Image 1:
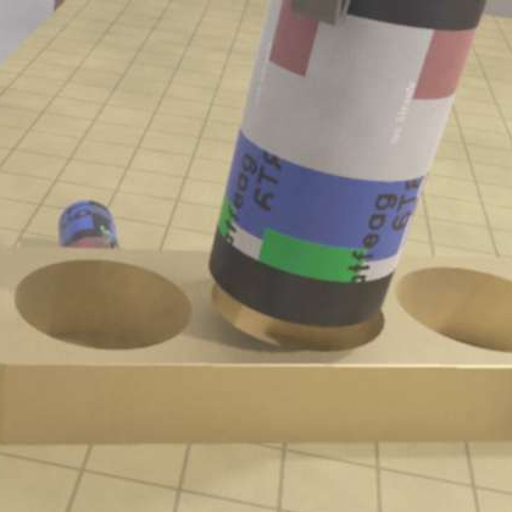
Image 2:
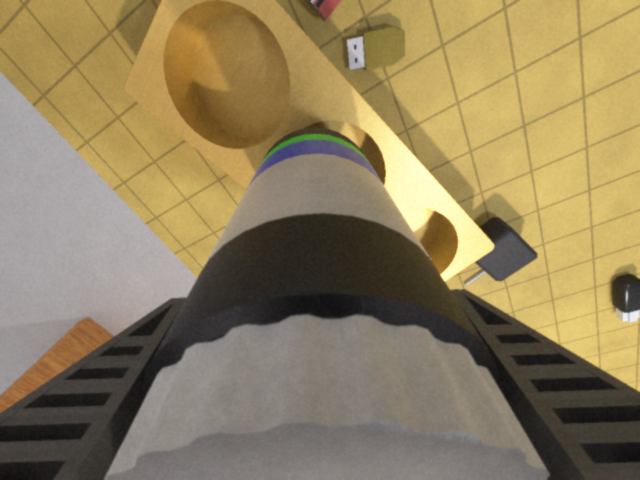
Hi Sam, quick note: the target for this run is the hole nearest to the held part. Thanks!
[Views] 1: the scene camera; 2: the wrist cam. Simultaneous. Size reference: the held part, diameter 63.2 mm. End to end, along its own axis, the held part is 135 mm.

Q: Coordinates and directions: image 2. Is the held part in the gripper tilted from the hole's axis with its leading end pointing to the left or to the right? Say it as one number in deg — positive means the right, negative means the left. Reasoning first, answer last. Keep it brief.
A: Leading end at (315,187)
50 mm back along its center line: (316,231)
If it were straight, that would be at (308,228)
The difference has a component of 8.3 px to the right
At about 2.47 px/mm, that's 8.3 / 2.47 = 3.4 mm
Its tail end leans asin(3.4 / 50) = 4° that way, so its leading end points to the left
=> -4
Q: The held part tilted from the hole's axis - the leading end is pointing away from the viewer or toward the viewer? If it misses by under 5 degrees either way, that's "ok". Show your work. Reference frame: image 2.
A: If it were straight, the held part would be seen about 19° from end-on
It's seen about 21° from end-on
Its tail end leans 21 - 19 = 2° away from the viewer, so its leading end points toward the viewer
=> ok
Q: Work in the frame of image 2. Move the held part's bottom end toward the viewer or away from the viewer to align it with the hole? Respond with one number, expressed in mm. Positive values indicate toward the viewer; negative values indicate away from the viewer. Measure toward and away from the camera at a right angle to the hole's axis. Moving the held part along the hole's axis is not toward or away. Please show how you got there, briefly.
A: Image 2: leading end at (315,187), hole at (331,179)
Image 1: leading end at (293,285), hole at (297,304)
Let g be the gap along the axis, d the offset away from image 2's camera, and s the offset to the right in image 2
s ≈ -8.7 mm
In image 2 it looks 4.4 mm out along the axis: 0.3 g + 0.95 d + 0.08 s = 4.4
In image 1 it looks 6.3 mm out along the axis: 0.88 g - 0.23 d + 0.41 s = 6.3
Solving: g = 11.7 mm, d = 1.7 mm
=> 1.7
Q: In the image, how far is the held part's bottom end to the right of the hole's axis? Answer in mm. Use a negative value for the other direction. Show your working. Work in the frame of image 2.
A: Leading end at (315,187), hole at (331,179)
Gap along the axis ≈ 11.6 mm
Pushed straight in, it lands at (316,180)
Its miss has a component of 14.6 px to the left
Scale that way ≈ 1.68 px/mm
Offset = 14.6 / 1.68 = 8.7 mm
=> -8.7
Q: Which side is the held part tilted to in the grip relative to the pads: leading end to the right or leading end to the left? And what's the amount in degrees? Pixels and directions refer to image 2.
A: 0 degrees
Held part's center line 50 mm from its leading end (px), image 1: (331,152)
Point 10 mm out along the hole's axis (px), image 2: (331,184)
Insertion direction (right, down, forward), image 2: [0.05, -0.52, 0.86]
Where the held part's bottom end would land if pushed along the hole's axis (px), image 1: (287,313)
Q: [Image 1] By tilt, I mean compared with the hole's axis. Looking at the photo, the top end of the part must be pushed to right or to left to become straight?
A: left
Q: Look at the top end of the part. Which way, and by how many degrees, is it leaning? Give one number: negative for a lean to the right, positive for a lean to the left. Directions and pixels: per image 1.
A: -3°
